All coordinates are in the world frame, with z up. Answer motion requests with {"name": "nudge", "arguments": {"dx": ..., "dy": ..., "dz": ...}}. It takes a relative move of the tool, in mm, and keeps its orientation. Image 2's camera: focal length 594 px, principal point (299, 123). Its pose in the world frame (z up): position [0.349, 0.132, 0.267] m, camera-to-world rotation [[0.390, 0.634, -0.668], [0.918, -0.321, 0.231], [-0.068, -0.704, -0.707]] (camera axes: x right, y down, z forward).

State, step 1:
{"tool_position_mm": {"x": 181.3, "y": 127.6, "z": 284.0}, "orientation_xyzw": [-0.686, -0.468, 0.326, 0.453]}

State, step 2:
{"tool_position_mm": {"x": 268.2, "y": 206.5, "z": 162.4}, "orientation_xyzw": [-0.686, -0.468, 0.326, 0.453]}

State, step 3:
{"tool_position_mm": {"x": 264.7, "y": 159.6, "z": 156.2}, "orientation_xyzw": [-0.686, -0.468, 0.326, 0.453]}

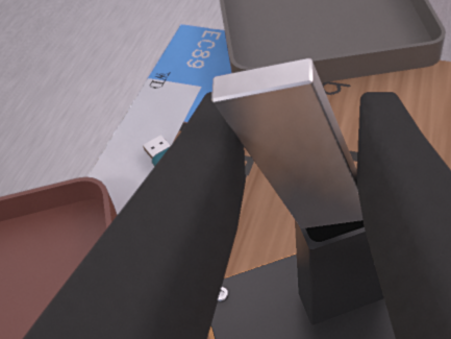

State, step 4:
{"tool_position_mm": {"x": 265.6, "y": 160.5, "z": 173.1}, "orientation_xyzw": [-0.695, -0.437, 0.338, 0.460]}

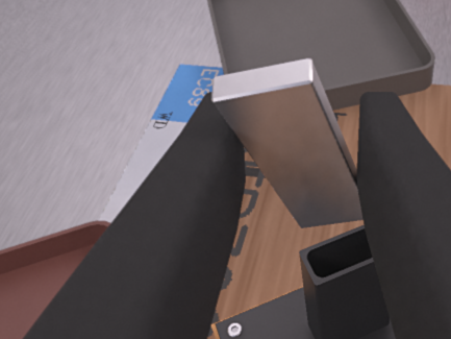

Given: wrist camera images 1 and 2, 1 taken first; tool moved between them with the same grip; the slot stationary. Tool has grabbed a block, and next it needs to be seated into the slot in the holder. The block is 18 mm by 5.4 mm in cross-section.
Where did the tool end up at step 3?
{"x": 264.7, "y": 159.6, "z": 156.2}
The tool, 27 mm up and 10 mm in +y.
{"name": "nudge", "arguments": {"dx": 0.0, "dy": 10.0, "dz": 27.0}}
